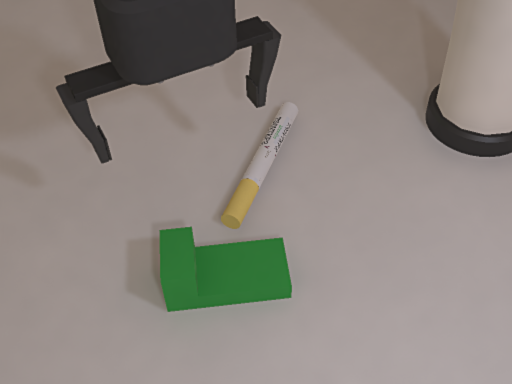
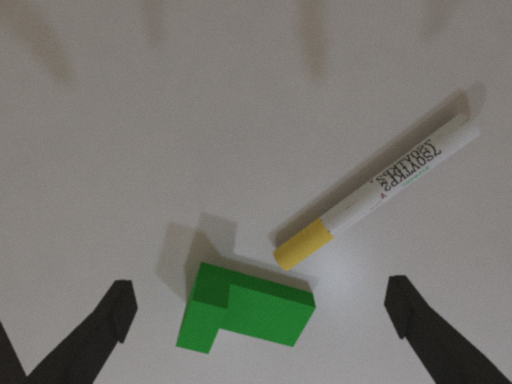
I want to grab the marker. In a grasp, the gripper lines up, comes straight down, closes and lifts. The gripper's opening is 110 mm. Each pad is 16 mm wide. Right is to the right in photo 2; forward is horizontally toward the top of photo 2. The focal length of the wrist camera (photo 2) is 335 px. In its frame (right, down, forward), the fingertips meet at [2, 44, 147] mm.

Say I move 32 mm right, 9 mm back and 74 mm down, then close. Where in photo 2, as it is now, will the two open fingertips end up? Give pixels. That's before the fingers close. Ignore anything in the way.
[223, 224] and [392, 221]

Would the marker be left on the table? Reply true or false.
false
